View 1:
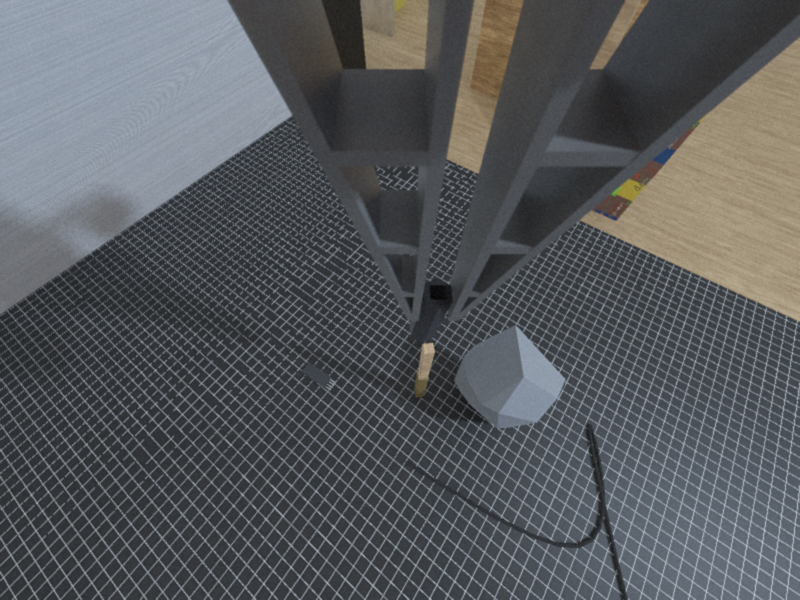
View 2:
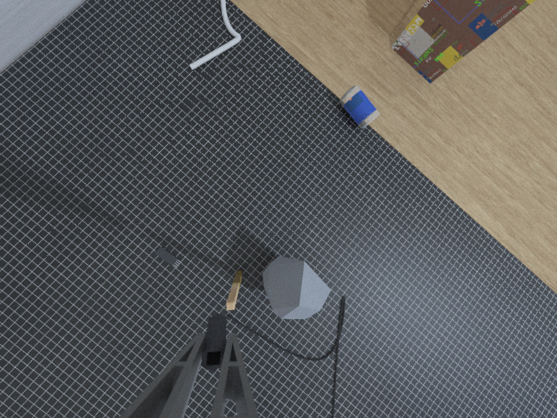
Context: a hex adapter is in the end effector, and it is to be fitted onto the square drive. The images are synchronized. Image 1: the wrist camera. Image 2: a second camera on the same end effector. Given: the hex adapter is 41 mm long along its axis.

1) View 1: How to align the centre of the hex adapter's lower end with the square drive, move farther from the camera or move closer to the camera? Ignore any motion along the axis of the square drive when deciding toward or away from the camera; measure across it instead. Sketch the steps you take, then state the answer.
View 1: leading end at (421, 331), square drive at (428, 348)
View 2: leading end at (217, 322), square drive at (230, 306)
Let g be the gap along the axis, d the offset away from view 1's camera, and s the offset to the right in view 1
s ≈ -5.4 mm
In view 1 it looks 7.4 mm out along the axis: 0.35 g + 0.94 d + 0.04 s = 7.4
In view 2 it looks 11.7 mm out along the axis: 0.34 g - 0.94 d = 11.7
Solving: g = 28.0 mm, d = -2.3 mm
Final answer: farther
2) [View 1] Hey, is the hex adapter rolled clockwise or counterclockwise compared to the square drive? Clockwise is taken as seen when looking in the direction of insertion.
clockwise
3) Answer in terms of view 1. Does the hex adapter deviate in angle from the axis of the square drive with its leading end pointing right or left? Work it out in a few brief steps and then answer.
Leading end at (421, 331)
30 mm back along its center line: (432, 304)
If it were straight, that would be at (425, 303)
The difference has a component of 7.8 px right
At about 2.37 px/mm, that's 7.8 / 2.37 = 3.3 mm
Its rear end leans asin(3.3 / 30) = 6° that way, so its leading end points left
Final answer: left
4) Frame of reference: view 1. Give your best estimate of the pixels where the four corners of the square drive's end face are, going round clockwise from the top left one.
(423, 344), (432, 343), (433, 351), (424, 352)
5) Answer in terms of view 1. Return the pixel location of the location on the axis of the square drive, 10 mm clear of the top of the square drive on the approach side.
(429, 341)
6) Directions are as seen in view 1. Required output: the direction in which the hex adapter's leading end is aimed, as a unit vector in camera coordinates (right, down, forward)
[-0.10, 0.47, 0.88]
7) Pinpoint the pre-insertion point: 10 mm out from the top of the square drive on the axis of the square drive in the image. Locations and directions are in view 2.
(228, 311)
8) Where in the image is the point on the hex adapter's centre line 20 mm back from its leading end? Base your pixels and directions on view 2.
(215, 337)
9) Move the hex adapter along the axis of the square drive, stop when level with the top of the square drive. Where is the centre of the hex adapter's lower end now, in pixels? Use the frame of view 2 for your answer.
(223, 307)
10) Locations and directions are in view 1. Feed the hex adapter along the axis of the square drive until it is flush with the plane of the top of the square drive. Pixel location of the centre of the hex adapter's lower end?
(418, 349)
